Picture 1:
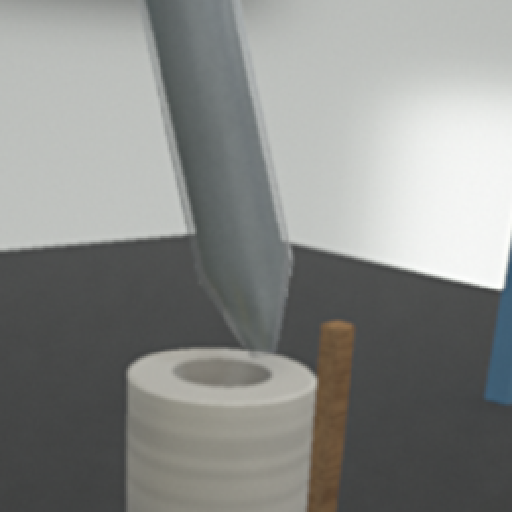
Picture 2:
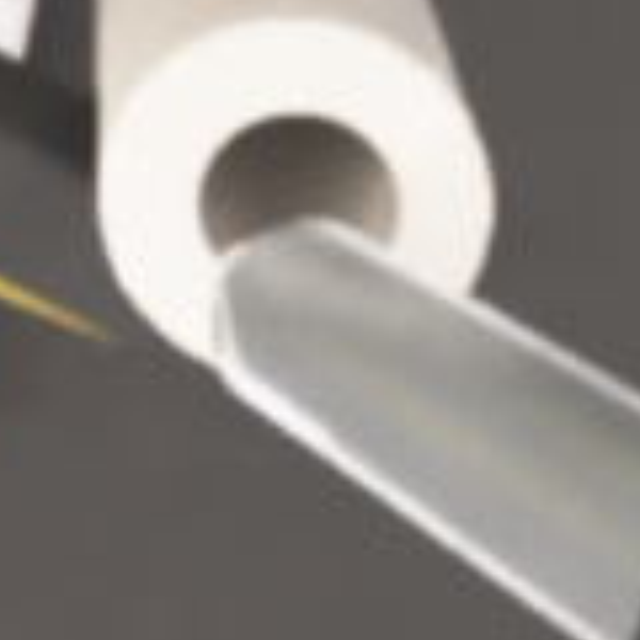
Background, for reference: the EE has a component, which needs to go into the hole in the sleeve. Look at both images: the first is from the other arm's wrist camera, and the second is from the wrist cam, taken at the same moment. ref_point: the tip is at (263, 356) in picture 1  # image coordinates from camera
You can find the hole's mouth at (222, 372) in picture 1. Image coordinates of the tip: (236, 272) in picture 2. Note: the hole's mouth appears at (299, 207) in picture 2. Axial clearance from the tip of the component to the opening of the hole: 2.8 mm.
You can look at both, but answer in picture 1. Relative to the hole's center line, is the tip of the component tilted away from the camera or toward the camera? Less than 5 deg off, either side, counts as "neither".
Toward
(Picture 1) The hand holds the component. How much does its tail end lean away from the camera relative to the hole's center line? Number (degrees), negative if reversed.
14
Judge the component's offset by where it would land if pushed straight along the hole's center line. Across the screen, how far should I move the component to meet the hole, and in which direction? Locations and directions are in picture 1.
5.1 mm to the left
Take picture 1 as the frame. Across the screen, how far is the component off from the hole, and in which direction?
5.1 mm to the right
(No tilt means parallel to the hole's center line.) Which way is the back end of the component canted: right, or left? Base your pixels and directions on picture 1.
It's canted left.
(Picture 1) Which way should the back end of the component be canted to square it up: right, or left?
It should be canted right.
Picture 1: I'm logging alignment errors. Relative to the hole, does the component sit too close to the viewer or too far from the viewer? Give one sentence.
It sits too close to the viewer.
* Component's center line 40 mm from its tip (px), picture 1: (194, 31)
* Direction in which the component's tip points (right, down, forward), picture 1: [0.21, 0.97, 0.12]
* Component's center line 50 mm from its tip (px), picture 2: (621, 521)
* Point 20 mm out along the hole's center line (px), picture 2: (320, 319)
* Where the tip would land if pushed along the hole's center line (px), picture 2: (234, 257)
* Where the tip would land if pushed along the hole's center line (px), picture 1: (262, 377)
